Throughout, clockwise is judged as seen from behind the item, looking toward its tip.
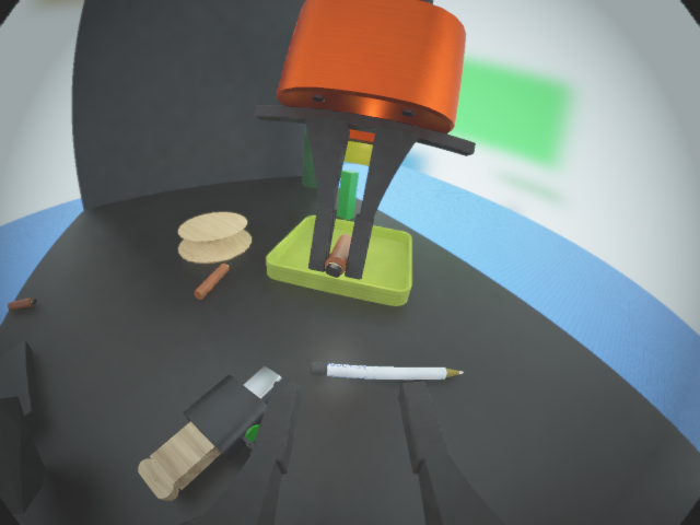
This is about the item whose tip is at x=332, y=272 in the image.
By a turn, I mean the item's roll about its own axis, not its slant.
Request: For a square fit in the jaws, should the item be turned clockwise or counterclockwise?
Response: clockwise
